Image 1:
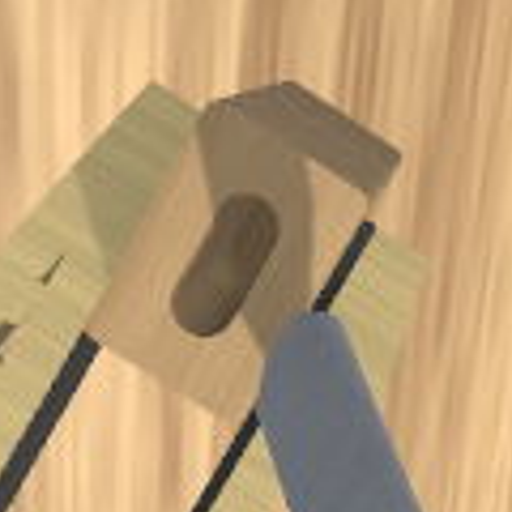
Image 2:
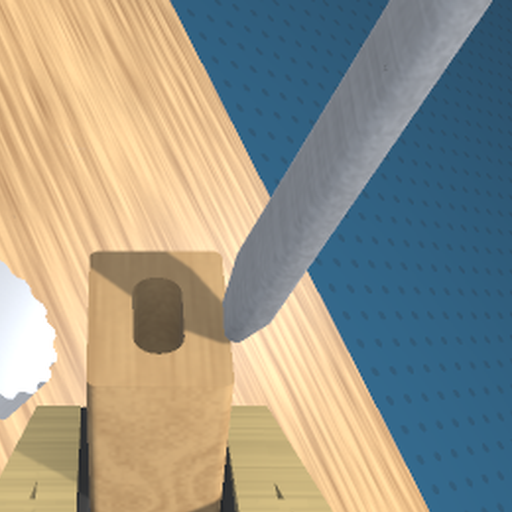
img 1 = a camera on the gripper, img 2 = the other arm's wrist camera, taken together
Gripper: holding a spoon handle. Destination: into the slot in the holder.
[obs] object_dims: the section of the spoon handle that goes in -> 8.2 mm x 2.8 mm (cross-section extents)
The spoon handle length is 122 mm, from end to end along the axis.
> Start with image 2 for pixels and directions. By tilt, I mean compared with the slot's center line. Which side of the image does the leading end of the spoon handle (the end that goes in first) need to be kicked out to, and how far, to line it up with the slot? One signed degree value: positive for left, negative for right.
-20°
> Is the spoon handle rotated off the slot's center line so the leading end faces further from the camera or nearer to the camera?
Further
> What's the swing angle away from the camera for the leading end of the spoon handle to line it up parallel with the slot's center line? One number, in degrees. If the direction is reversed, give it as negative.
-5
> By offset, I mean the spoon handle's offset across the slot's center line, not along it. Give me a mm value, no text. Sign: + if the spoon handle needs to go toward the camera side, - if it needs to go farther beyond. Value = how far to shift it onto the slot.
-1.2
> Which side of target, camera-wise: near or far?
Near.
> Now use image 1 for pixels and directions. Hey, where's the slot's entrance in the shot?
(224, 266)
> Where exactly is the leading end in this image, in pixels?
(290, 344)
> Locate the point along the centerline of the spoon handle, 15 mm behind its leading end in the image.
(327, 446)
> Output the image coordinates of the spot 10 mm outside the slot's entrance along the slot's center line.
(205, 282)
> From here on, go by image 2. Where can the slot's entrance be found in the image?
(157, 314)
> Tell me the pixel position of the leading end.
(232, 319)
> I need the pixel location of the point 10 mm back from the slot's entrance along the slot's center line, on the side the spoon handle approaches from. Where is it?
(161, 212)
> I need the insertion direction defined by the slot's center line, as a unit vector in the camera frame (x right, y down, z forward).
[0.00, 0.66, 0.75]
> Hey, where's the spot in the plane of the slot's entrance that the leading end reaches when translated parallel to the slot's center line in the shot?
(231, 329)
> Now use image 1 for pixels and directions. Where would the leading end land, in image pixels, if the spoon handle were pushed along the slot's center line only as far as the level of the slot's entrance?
(291, 342)
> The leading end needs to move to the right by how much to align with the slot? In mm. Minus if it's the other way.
-4.1
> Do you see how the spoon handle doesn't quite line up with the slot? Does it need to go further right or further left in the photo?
It needs to go further left.
